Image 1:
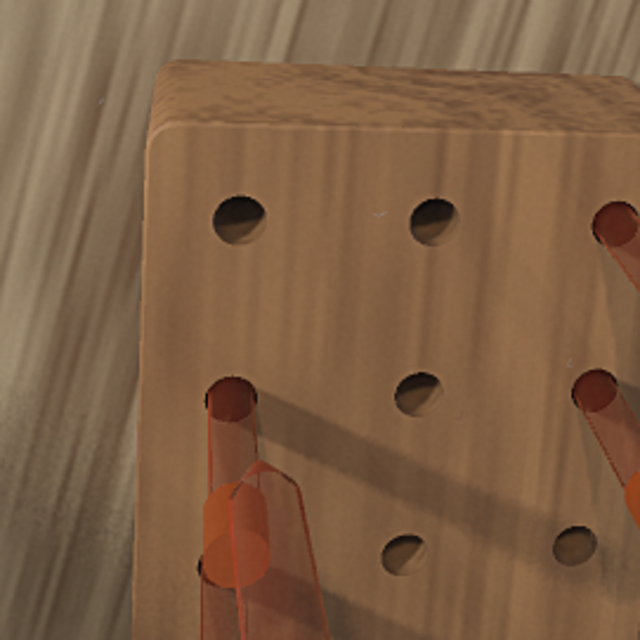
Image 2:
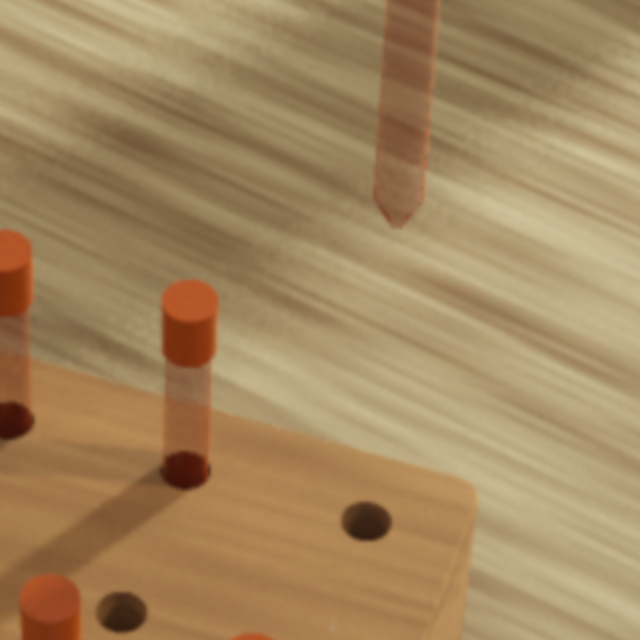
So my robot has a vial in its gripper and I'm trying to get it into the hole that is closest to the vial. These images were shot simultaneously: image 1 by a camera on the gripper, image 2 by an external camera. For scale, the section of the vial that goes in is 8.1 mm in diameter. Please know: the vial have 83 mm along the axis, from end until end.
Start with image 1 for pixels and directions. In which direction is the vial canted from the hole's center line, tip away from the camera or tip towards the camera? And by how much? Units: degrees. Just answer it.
0°
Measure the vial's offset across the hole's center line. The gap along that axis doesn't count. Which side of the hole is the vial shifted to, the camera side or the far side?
The camera side, 0.8 mm.
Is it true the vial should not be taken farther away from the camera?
No
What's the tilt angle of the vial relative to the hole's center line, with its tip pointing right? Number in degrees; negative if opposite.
-3
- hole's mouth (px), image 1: x=240, y=220
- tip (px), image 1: x=259, y=467
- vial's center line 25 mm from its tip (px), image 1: x=281, y=609
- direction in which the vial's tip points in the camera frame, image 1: [-0.27, -0.27, 0.93]
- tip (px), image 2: x=396, y=225
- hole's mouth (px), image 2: x=366, y=521
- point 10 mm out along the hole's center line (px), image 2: x=369, y=486
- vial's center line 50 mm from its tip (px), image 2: x=412, y=11
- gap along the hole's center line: 78.1 mm
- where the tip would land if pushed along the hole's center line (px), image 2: x=370, y=524
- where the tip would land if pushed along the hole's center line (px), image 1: x=242, y=216
